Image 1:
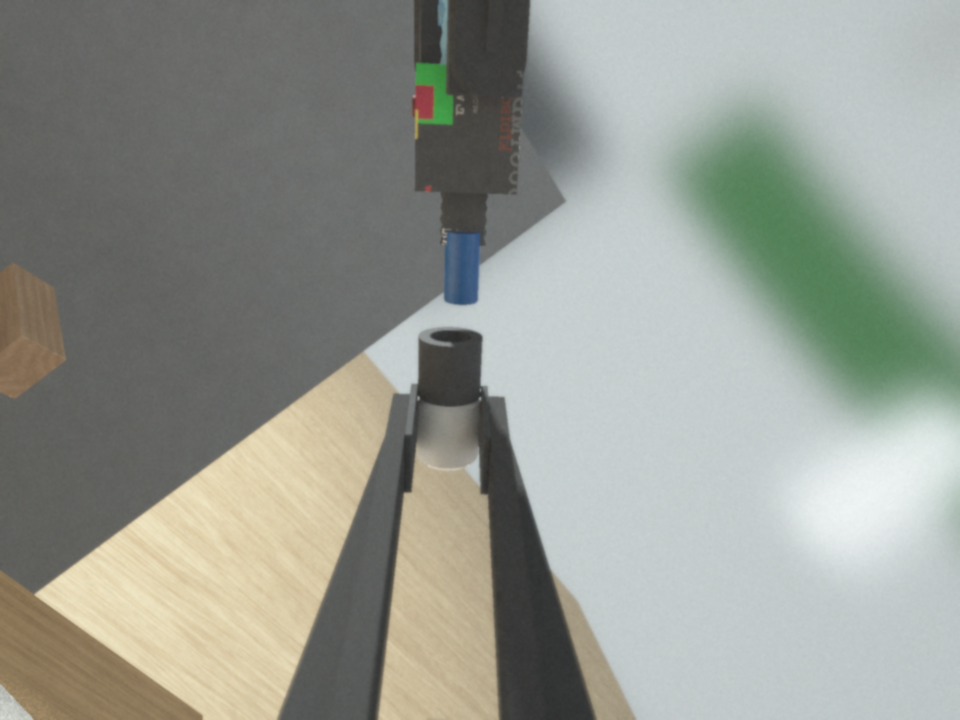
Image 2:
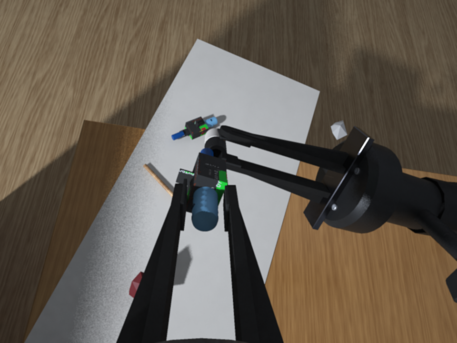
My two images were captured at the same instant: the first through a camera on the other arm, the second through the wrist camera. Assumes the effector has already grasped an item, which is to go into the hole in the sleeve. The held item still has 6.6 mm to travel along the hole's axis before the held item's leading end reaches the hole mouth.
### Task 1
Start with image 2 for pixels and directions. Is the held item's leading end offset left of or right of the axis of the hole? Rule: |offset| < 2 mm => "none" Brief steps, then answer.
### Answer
Tip at (206, 153), hole at (215, 155)
Gap along the axis ≈ 6.6 mm
Pushed straight in, it lands at (206, 149)
Its miss has a component of 8.8 px left
Scale that way ≈ 1.55 px/mm
Offset = 8.8 / 1.55 = 5.7 mm
Answer: Left
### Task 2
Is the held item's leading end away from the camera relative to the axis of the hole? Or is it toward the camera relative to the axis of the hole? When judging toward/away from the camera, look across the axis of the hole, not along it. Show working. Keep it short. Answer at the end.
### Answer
Image 2: tip at (206, 153), hole at (215, 155)
Image 1: tip at (460, 301), hole at (450, 336)
Let g be the gap along the axis, d the offset away from image 2's camera, and s the offset to the right in image 2
s ≈ -5.7 mm
In image 2 it looks -1.4 mm out along the axis: 0.42 g + 0.91 d + 0.03 s = -1.4
In image 1 it looks 8.4 mm out along the axis: 0.95 g - 0.11 d - 0.29 s = 8.4
Solving: g = 6.6 mm, d = -4.4 mm
Answer: Toward
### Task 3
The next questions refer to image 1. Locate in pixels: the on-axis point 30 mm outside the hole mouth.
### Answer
(454, 204)
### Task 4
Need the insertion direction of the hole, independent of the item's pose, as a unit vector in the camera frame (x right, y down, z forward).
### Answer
[-0.04, 0.94, 0.33]
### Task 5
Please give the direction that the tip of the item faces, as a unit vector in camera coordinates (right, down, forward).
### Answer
[-0.04, 0.94, 0.33]
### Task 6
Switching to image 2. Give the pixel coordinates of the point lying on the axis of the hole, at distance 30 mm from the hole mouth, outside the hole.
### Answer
(216, 177)
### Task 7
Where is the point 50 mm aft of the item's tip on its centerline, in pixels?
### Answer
(205, 195)
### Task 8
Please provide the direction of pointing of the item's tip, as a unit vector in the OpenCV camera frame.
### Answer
[-0.04, -0.46, 0.88]
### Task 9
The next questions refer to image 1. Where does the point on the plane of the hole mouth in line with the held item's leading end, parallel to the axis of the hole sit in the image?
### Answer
(460, 327)
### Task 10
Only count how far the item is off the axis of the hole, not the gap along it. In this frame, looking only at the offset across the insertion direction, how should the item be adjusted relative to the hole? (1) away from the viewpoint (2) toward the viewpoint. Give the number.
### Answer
2
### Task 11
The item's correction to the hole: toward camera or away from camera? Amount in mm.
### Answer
Toward camera, 6.9 mm.
